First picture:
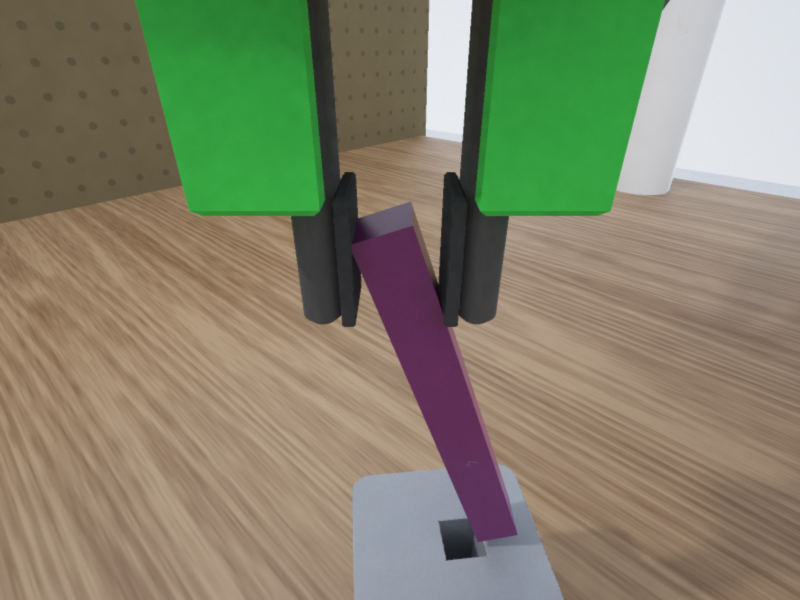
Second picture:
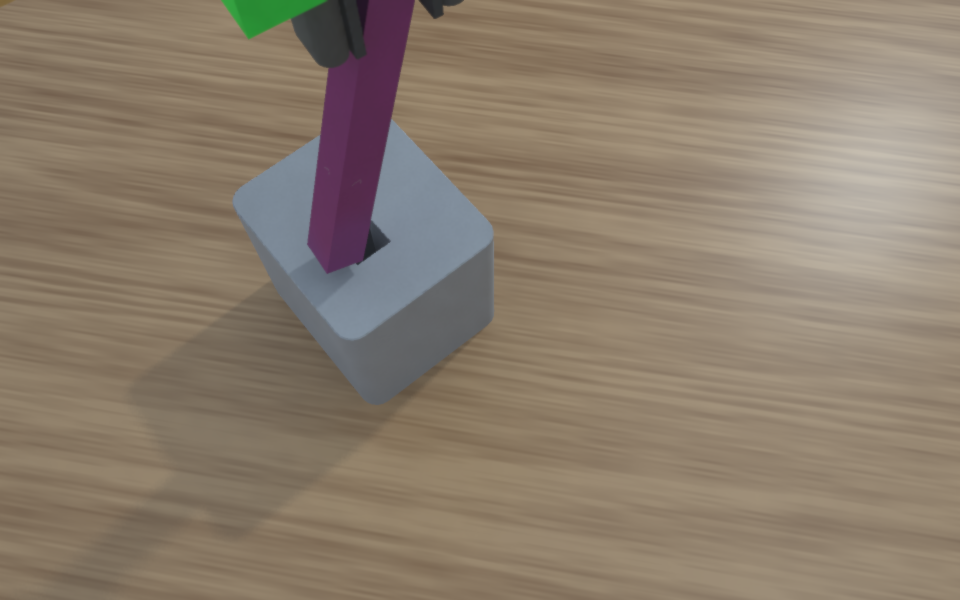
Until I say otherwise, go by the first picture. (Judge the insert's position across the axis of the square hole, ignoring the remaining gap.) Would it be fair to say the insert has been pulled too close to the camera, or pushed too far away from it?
pushed
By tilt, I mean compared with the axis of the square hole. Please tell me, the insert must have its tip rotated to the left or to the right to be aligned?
To the left.
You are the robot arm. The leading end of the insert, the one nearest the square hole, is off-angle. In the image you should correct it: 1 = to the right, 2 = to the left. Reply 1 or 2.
2
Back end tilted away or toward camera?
toward
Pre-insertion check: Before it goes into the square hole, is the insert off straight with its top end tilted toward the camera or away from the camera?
Its top end is tilted 8° toward the camera.
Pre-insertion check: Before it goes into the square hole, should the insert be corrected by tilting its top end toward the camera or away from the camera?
Its top end should be tilted 8° away from the camera.
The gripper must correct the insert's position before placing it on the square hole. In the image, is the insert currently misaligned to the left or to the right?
To the right
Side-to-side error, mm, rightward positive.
6.9 mm
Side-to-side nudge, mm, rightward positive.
-6.9 mm
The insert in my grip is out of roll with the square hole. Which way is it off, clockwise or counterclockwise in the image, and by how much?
Clockwise, by 6°.
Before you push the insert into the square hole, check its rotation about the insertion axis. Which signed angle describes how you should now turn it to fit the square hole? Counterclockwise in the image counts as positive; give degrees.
+6°
